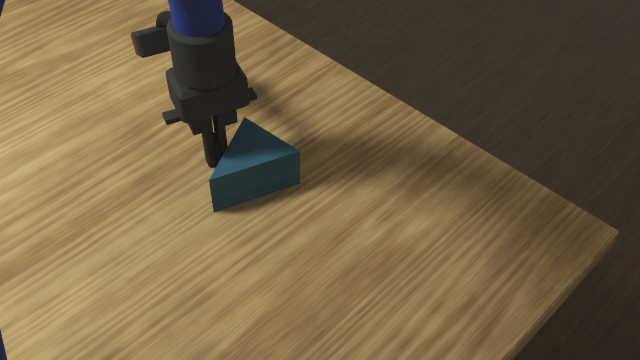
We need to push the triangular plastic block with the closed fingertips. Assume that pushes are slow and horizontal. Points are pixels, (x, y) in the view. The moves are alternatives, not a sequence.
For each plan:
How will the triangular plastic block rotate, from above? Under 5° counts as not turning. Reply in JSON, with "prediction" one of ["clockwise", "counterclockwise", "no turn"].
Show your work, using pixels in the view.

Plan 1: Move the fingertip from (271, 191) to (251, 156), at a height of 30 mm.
Center of mass: (252, 165)
The line of the push goes through the center of mass.
That leaves almost no lever to turn it.
Answer: {"prediction": "no turn"}

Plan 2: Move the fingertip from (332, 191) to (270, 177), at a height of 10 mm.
Center of mass: (252, 165)
The line of the push goes through the center of mass.
The fingertip meets that side 48° from head-on, so it slides along it, and the force ends up right of the center of mass.
That turns it counterclockwise.
Answer: {"prediction": "counterclockwise"}

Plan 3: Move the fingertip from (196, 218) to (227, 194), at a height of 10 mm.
Center of mass: (252, 165)
The line of the push goes through the center of mass.
That leaves almost no lever to turn it.
Answer: {"prediction": "no turn"}

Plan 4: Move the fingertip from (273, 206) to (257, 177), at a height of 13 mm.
Center of mass: (252, 165)
Looking along the push, its line passes 1 mm right of the center of mass.
That leaves almost no lever to turn it.
Answer: {"prediction": "no turn"}

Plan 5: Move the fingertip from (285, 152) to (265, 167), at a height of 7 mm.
Center of mass: (252, 165)
Looking along the push, its line passes 1 mm left of the center of mass.
That leaves almost no lever to turn it.
Answer: {"prediction": "no turn"}
